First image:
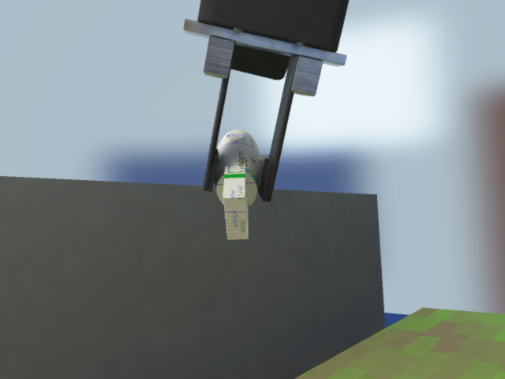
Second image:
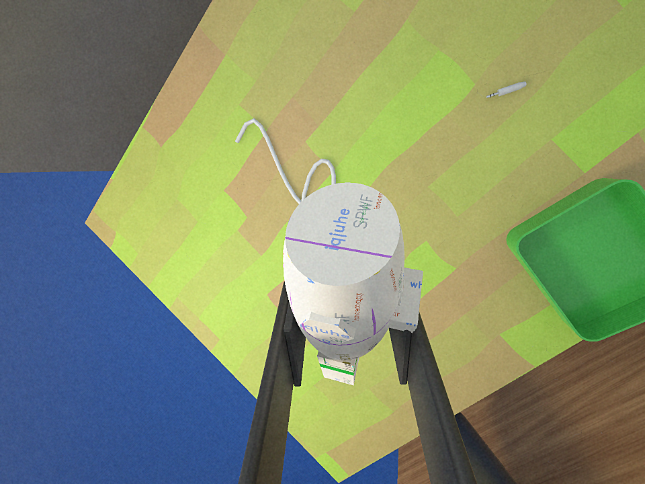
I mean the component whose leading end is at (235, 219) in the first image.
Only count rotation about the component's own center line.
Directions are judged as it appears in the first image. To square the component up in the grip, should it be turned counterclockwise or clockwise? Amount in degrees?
16° clockwise
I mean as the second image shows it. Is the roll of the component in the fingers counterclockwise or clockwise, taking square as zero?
clockwise
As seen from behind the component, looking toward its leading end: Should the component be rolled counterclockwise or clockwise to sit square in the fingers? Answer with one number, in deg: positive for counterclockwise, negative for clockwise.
16
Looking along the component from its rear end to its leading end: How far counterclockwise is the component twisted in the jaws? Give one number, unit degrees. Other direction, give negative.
-16
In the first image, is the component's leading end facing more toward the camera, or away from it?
toward
